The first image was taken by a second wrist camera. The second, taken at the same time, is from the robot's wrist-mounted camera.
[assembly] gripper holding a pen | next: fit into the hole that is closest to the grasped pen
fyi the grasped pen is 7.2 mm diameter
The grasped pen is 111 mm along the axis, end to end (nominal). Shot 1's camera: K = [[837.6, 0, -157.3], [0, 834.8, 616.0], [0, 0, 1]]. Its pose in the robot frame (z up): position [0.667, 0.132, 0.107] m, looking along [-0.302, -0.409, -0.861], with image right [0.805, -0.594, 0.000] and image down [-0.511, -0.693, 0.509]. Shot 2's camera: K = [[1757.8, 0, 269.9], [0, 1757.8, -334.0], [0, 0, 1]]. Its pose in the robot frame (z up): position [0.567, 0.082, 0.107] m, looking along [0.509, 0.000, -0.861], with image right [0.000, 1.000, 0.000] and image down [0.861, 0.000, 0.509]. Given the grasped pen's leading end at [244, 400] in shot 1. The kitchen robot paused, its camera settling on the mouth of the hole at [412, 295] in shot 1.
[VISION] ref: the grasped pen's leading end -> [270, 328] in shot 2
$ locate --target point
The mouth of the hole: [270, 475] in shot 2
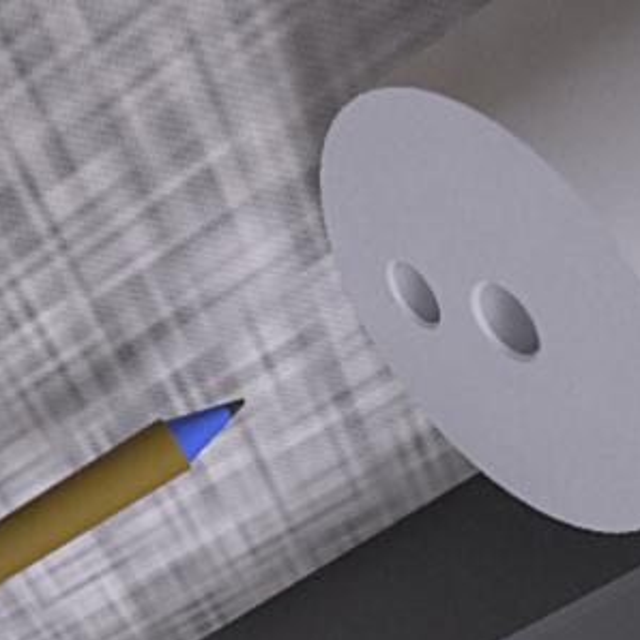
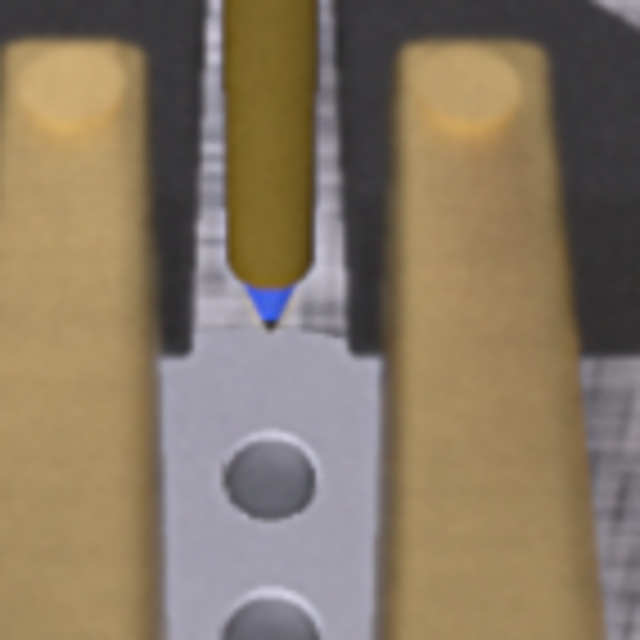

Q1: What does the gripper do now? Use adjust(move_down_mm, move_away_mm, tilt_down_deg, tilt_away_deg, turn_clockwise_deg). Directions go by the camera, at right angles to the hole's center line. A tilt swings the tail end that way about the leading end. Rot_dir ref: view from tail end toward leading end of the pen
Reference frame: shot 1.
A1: adjust(-0.1, 0.1, 0, 0, 0)
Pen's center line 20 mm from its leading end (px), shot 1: [90, 495]
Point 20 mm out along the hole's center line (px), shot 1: [239, 402]
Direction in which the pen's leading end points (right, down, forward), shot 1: [0.80, -0.51, -0.30]
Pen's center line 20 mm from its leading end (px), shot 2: [270, 152]
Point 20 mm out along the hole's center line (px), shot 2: [270, 322]
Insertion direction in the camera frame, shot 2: [0.00, 0.86, 0.51]
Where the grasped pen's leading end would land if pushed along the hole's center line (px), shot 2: [270, 477]
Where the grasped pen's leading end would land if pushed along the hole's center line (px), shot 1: [413, 295]
